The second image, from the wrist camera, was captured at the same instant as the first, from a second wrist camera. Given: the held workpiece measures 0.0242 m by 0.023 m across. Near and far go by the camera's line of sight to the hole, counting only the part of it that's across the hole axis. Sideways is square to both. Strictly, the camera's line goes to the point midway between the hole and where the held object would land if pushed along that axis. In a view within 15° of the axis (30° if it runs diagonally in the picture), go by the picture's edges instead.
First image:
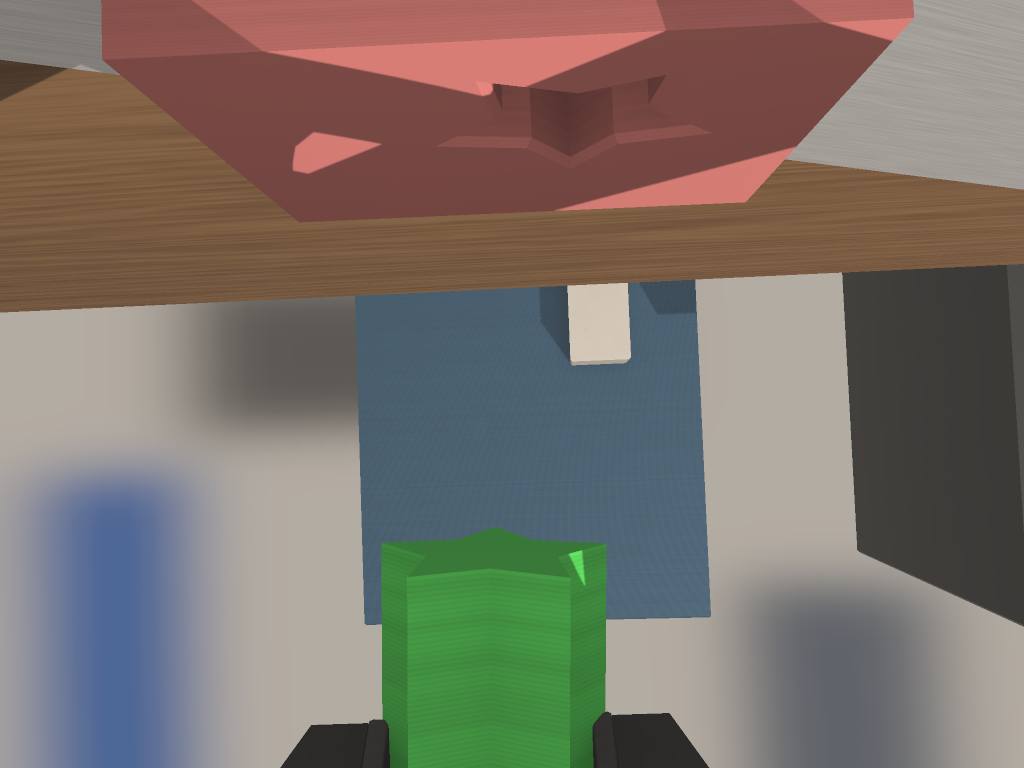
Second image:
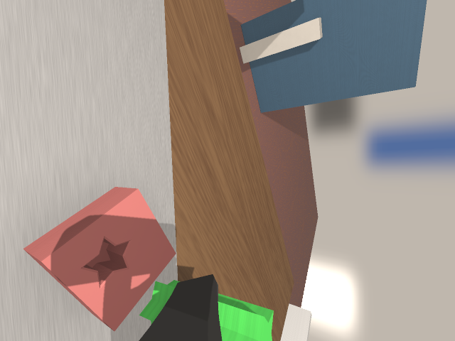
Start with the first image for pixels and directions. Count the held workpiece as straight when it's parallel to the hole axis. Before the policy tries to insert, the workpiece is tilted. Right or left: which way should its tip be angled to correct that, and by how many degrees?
Left, 2 degrees
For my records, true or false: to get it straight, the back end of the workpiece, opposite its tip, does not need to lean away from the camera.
True
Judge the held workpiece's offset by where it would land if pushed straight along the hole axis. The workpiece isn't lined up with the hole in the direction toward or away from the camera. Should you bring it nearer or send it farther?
Farther
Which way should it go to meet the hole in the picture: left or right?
Right
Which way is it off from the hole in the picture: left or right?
Left
